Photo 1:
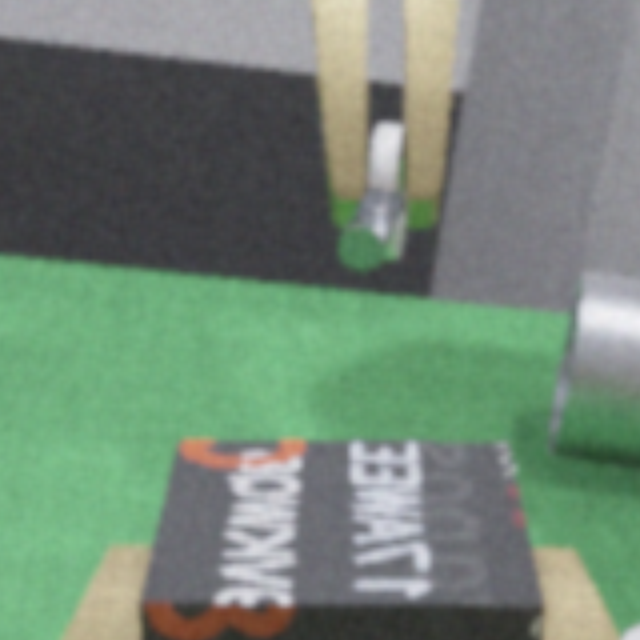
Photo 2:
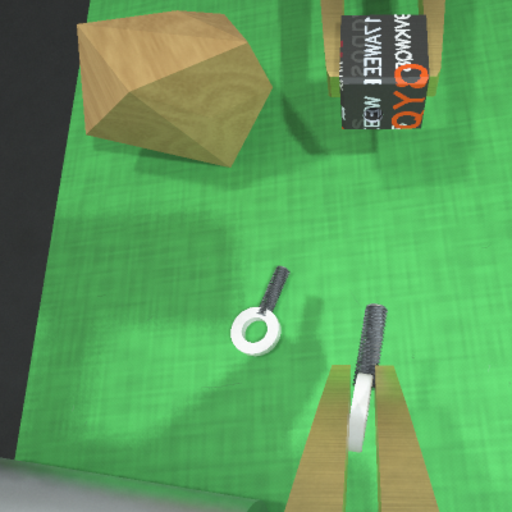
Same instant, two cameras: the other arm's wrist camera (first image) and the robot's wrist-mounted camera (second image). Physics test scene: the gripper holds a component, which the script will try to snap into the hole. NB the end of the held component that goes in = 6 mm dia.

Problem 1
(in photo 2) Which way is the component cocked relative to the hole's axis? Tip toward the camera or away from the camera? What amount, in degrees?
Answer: 0°
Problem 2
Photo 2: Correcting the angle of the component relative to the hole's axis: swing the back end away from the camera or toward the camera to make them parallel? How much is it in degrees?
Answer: 0°
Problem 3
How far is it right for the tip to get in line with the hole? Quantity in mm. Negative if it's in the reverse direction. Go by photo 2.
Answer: -0.9
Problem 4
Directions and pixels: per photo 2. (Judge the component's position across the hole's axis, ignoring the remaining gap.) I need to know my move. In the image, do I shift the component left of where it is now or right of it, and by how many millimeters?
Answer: Left of it, 0.9 mm
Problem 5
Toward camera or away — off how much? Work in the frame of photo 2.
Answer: 7.1 mm toward the camera.
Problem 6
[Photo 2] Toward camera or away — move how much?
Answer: 7.1 mm away from the camera.
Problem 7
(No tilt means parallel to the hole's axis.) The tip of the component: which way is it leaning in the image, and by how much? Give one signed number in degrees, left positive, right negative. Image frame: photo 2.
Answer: -9°
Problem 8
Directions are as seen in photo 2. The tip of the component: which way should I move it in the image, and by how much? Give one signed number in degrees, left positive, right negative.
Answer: 9°
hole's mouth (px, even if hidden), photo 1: x=377, y=575
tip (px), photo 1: x=361, y=247
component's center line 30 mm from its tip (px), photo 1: x=391, y=185
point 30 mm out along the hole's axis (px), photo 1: x=371, y=427
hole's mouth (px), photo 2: x=373, y=115
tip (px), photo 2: x=376, y=307
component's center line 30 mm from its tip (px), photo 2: x=358, y=425
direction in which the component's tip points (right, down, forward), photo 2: [0.16, -0.94, 0.31]
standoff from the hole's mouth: 68.4 mm
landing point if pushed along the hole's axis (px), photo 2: x=376, y=96
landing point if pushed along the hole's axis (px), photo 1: x=369, y=499
